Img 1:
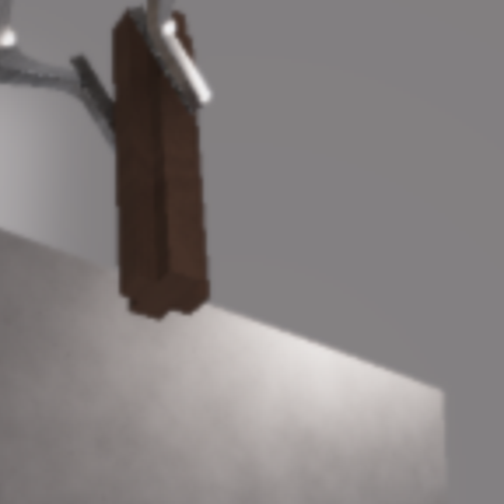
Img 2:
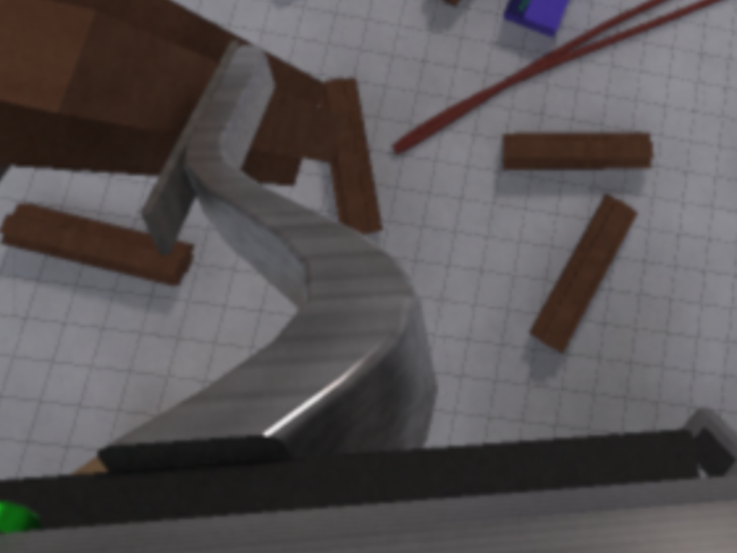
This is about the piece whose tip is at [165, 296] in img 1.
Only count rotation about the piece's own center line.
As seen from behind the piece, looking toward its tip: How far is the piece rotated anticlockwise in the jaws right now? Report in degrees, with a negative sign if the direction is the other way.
-15
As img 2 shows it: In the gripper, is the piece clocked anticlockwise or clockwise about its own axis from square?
Clockwise
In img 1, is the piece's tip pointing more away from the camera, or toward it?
Toward
